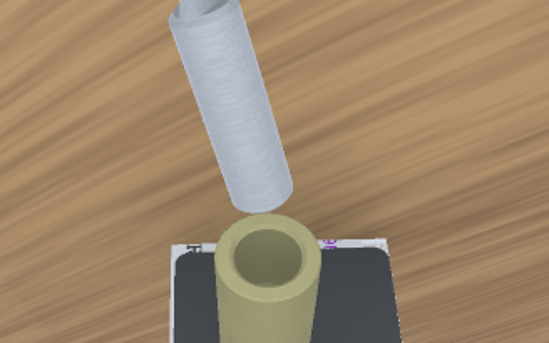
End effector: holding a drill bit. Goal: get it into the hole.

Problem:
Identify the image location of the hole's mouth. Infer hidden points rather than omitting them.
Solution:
(268, 254)

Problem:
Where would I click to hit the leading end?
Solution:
(263, 197)

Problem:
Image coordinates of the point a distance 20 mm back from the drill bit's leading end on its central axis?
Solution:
(233, 102)

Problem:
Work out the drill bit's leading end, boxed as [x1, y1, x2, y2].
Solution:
[239, 181, 288, 213]

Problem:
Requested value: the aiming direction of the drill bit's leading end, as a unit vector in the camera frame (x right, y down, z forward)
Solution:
[0.28, 0.70, 0.66]

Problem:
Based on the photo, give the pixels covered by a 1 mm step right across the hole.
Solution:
5.2

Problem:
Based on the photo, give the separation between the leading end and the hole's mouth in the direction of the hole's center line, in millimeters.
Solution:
17

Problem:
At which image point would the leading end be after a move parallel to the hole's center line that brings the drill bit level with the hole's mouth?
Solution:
(262, 249)

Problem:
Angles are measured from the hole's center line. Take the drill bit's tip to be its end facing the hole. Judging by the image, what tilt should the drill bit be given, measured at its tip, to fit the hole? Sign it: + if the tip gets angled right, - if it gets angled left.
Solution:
-15°

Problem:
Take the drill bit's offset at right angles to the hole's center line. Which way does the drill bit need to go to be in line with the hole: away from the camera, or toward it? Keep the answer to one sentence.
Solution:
It needs to go toward the camera.

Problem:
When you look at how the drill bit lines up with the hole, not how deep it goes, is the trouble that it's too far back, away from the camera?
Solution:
Yes

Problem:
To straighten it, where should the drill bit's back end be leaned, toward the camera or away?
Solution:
It should be leaned toward the camera.

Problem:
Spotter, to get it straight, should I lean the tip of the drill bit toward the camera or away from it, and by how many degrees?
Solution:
Away from the camera, 14°
